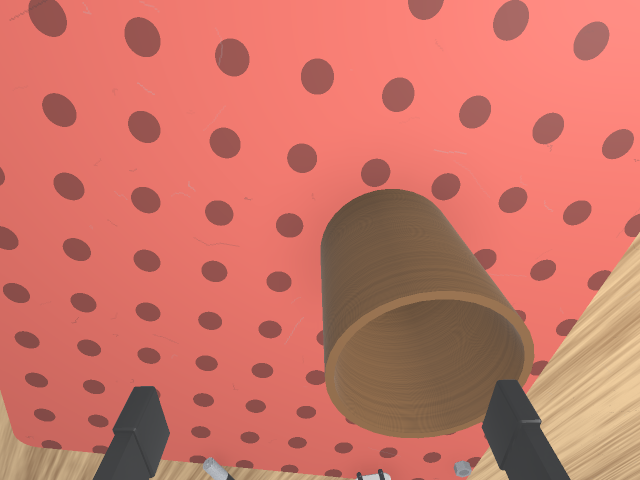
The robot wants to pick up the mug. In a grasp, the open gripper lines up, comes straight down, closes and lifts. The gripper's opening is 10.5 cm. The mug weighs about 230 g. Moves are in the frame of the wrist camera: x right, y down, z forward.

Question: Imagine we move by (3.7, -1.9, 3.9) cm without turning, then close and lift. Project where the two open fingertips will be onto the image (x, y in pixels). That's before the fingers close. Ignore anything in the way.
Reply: (288, 324) and (532, 320)

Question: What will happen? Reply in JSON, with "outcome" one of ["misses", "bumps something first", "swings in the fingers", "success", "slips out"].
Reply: {"outcome": "success"}
